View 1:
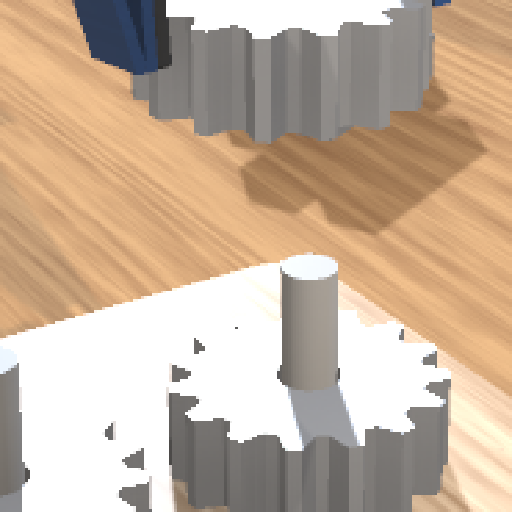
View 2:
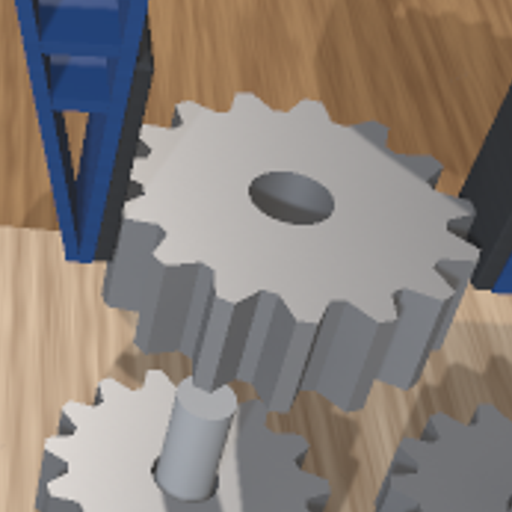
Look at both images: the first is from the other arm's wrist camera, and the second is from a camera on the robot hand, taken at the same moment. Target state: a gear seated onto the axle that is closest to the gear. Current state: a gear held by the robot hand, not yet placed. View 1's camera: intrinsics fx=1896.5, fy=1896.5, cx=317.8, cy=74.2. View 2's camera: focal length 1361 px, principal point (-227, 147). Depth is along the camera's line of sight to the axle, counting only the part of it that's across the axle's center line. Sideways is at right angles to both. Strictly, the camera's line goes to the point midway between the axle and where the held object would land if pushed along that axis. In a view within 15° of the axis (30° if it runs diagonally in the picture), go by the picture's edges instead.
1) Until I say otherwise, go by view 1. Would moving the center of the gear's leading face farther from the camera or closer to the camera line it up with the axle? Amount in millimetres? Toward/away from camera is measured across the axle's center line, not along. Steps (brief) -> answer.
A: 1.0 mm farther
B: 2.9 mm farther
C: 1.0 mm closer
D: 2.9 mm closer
View 1: bottom at (280, 85), axle at (309, 266)
View 2: bottom at (265, 285), axle at (206, 397)
Let g be the gap along the axis, d the offset away from view 1's camera, and s the offset to the right in view 1
s ≈ -3.9 mm
In view 1 it looks 23.6 mm out along the axis: 0.89 g + 0.45 d = 23.6
In view 2 it looks 14.5 mm out along the axis: 0.69 g - 0.69 d + 0.21 s = 14.5
Solving: g = 25.1 mm, d = 2.9 mm
Final answer: D

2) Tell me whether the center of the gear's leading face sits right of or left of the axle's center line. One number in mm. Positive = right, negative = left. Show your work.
Bottom at (280, 85), axle at (309, 266)
Gap along the axis ≈ 25.1 mm
Pushed straight on, it lands at (280, 257)
Its miss has a component of 29.0 px left
Scale that way ≈ 7.39 px/mm
Offset = 29.0 / 7.39 = 3.9 mm
Final answer: -3.9
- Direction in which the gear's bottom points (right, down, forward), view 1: [-0.01, 0.94, 0.35]
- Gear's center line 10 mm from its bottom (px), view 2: (284, 222)
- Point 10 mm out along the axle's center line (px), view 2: (221, 344)
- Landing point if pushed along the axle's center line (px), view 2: (224, 424)
